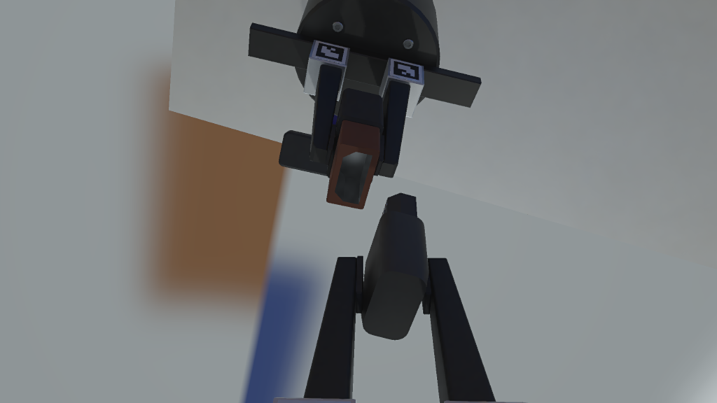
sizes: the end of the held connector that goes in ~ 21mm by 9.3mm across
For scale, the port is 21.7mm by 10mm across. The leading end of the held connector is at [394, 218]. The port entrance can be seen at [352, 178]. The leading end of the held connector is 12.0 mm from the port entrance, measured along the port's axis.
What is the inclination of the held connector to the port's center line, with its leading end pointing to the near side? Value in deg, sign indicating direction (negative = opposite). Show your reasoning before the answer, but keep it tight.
If it were straight, the held connector would be seen about 36° from end-on
It's seen about 30° from end-on
Its tail end leans 36 - 30 = 6° to the near side, so its leading end points to the far side
Answer: -6

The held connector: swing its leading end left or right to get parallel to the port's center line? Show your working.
Leading end at [394, 218]
30 mm back along its center line: [393, 268]
If it were straight, that would be at [397, 275]
The difference has a component of 3.8 px left
At about 3.31 px/mm, that's 3.8 / 3.31 = 1.1 mm
Its tail end leans asin(1.1 / 30) = 2° that way, so its leading end points right
Answer: Left

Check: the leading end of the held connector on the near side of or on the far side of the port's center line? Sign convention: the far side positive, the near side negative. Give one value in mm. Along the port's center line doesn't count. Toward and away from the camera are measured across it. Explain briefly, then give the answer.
Leading end at [394, 218], port at [352, 178]
Gap along the axis ≈ 12.0 mm
Pushed straight in, it lands at [393, 199]
Its miss has a component of 20.8 px to the far side
Scale that way ≈ 2.28 px/mm
Offset = 20.8 / 2.28 = 9.1 mm
Answer: 9.1
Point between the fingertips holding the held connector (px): [391, 266]
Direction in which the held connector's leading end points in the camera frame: [0.07, -0.47, 0.88]
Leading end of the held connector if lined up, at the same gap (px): [350, 196]
